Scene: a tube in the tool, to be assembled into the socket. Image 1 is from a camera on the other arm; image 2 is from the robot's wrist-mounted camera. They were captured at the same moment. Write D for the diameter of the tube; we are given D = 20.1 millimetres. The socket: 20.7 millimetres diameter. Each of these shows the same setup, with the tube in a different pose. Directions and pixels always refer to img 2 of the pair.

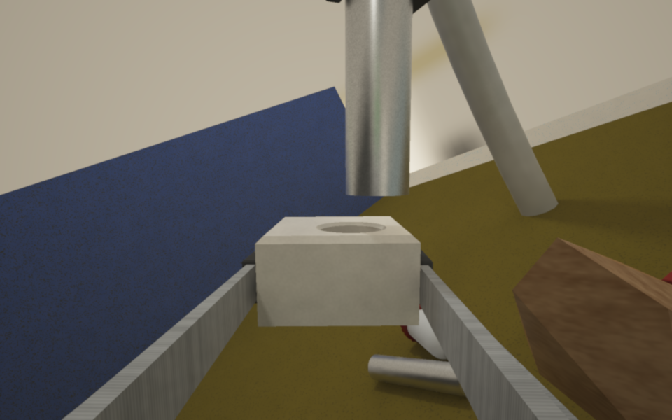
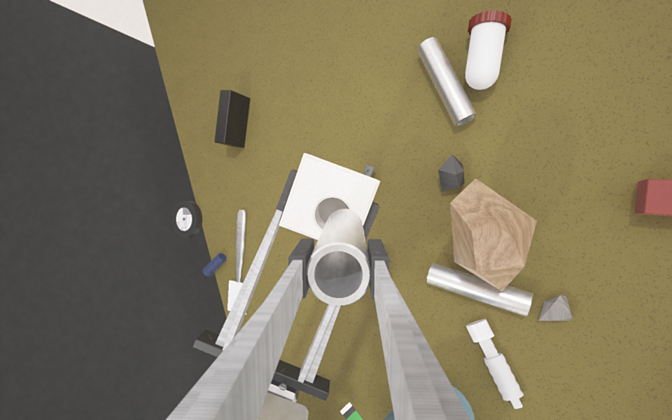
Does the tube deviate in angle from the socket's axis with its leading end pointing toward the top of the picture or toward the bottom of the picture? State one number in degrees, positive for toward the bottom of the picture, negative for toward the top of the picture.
0
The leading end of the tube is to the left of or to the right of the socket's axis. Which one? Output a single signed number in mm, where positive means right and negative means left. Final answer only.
7
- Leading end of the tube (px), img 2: (344, 227)
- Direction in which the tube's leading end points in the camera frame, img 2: [0.04, -0.13, 0.99]

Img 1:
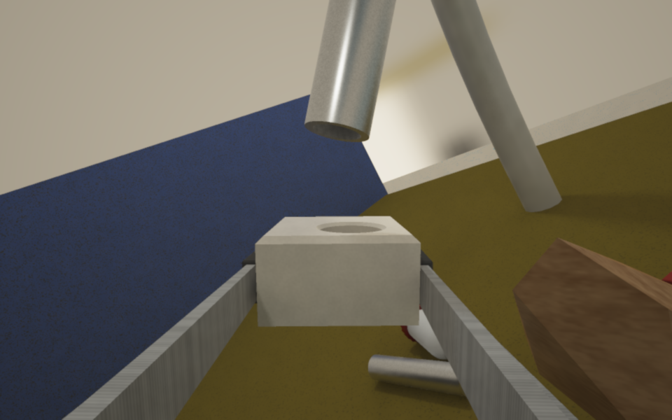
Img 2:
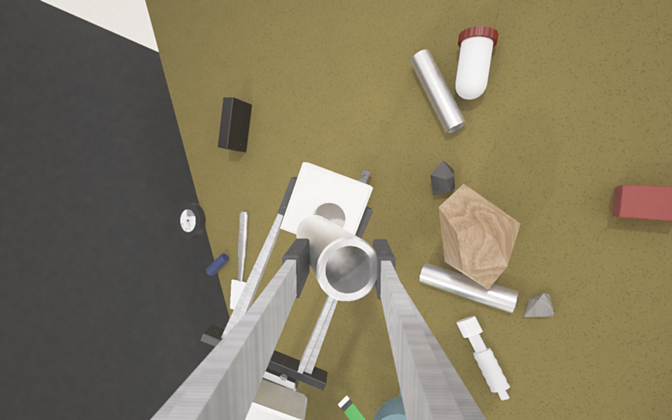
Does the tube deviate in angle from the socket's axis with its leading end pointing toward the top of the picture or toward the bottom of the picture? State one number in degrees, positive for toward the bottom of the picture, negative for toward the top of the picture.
3
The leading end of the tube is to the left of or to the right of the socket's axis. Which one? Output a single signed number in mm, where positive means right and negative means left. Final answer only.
-6
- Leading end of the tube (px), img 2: (314, 233)
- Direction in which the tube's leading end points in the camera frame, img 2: [-0.19, -0.07, 0.98]

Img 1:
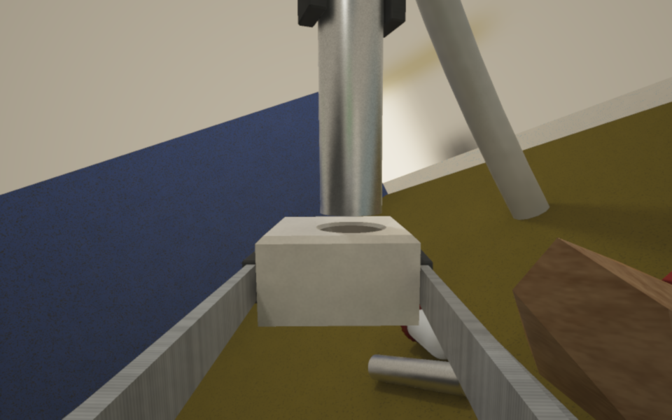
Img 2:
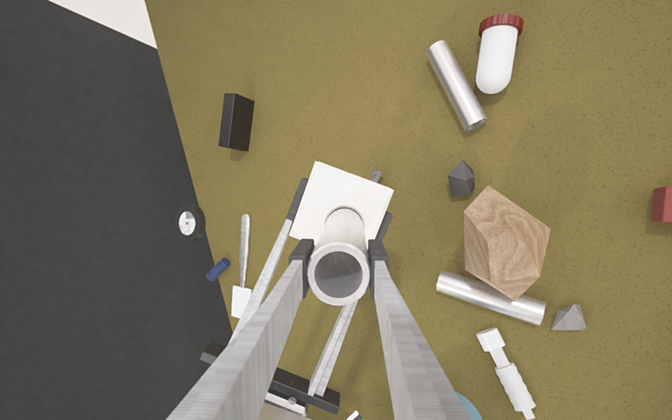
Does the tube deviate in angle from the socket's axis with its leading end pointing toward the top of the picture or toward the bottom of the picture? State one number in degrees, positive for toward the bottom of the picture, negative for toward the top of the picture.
0
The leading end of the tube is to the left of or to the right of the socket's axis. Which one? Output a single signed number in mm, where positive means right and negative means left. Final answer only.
0
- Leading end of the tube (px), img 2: (344, 227)
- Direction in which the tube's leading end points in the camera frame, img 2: [0.04, -0.13, 0.99]

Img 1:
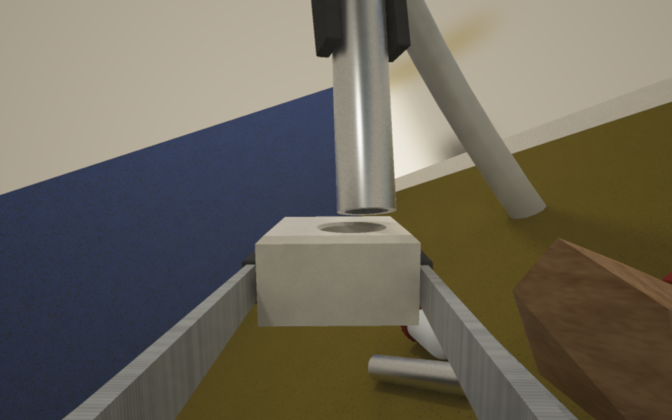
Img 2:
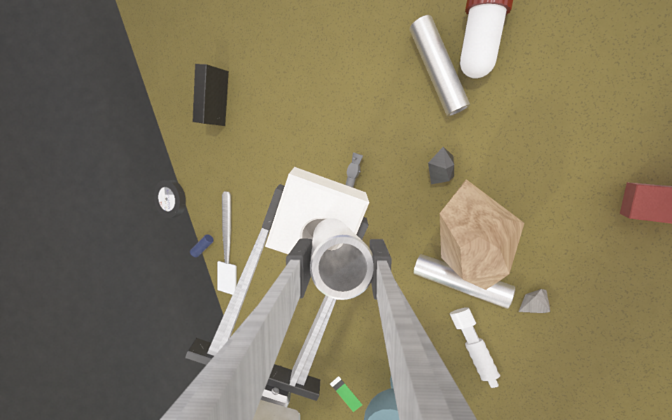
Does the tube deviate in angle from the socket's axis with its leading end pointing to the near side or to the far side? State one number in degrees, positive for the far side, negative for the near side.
14
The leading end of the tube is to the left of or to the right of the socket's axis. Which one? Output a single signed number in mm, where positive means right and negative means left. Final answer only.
6
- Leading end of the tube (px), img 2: (331, 236)
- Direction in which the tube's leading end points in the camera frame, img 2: [-0.06, -0.04, 1.00]
